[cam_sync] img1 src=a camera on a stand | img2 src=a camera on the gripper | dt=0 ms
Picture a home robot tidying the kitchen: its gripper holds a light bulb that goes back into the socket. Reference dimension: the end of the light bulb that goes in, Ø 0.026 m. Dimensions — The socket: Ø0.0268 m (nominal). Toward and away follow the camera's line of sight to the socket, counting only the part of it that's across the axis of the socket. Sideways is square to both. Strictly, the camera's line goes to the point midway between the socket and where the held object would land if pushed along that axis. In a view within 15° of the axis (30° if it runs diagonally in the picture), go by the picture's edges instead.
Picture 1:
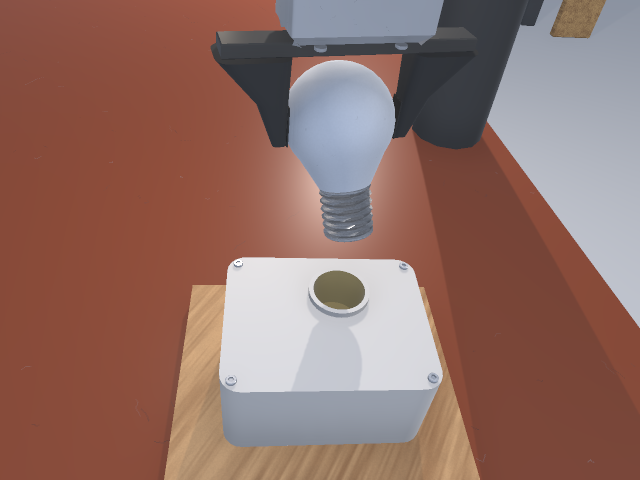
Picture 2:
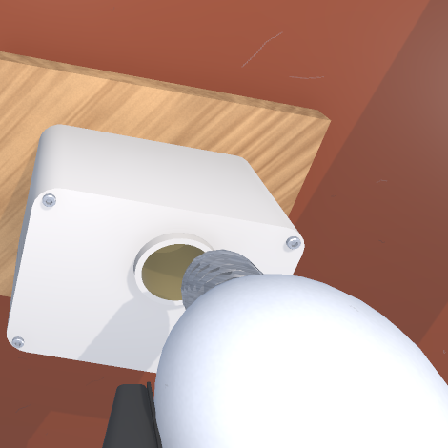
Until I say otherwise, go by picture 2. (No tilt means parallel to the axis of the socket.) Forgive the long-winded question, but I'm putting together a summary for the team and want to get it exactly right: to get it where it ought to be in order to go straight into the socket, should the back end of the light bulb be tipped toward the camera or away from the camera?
Away
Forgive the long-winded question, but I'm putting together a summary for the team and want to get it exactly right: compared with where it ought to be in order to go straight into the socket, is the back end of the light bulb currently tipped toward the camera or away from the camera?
Toward
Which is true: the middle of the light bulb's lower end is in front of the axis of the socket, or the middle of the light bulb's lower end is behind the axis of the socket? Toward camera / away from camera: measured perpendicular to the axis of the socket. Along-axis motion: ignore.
in front
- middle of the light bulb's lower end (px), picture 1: [348, 232]
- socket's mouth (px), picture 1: [339, 289]
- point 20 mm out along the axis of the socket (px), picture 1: [344, 262]
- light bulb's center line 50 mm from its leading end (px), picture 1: [340, 135]
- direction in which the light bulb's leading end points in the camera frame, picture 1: [0.10, 0.91, 0.40]
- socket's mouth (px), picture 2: [177, 273]
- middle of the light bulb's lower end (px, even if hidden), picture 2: [222, 289]
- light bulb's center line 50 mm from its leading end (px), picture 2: [282, 398]
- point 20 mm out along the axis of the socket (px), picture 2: [191, 318]
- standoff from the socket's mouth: 24 mm
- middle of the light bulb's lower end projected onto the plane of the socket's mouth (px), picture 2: [200, 237]
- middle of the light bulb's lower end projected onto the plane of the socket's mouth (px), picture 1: [342, 265]
